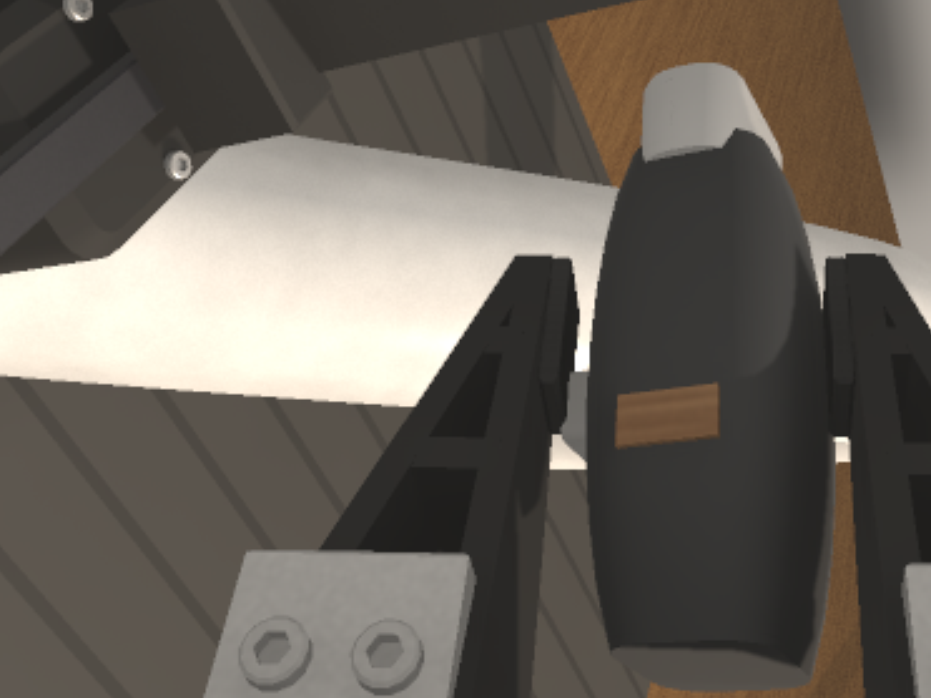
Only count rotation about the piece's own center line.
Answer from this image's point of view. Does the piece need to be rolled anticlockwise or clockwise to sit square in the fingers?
clockwise
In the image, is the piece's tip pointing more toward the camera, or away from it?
away
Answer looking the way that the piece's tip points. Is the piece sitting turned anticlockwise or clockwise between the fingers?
anticlockwise
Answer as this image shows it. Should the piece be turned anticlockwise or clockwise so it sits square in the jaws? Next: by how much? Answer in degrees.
clockwise, 17.2°
